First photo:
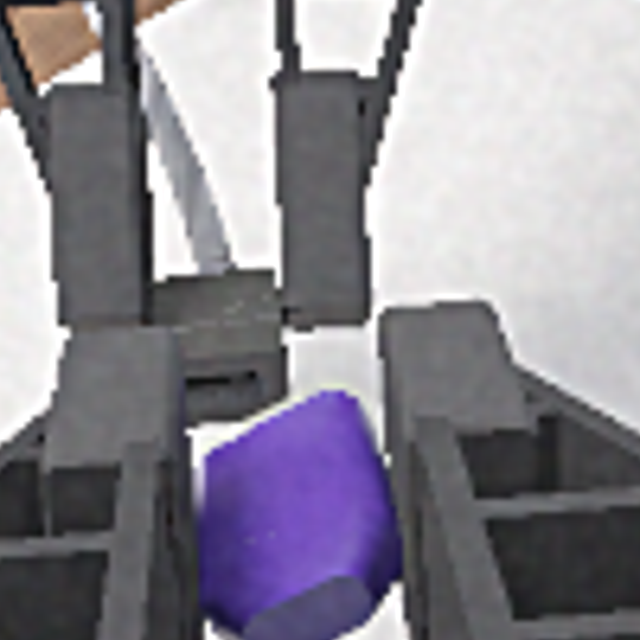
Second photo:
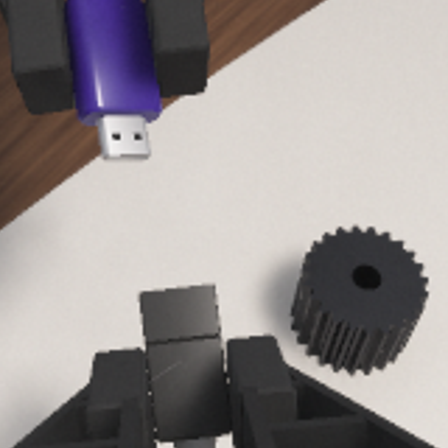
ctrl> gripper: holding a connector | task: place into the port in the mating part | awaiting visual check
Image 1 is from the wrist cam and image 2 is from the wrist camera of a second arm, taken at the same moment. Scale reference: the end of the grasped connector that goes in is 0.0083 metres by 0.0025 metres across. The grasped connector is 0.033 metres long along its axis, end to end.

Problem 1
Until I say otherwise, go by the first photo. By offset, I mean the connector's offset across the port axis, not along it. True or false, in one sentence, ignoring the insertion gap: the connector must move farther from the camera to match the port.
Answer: True, it must move farther from the camera.
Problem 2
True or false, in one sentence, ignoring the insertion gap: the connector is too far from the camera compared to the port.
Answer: False, it is not too far from the camera.
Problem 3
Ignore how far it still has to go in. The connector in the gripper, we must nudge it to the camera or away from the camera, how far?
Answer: Away from the camera, 6 mm.
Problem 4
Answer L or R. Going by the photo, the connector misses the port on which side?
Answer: R
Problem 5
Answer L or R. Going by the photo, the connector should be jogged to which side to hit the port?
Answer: L
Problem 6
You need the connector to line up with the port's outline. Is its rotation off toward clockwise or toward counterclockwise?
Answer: It's off toward counterclockwise.
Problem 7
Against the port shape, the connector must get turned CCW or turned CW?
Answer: CW
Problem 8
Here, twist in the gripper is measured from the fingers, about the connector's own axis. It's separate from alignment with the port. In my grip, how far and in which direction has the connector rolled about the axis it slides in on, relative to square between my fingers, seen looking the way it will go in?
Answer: 24° counterclockwise
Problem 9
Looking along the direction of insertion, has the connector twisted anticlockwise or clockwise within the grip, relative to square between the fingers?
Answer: anticlockwise
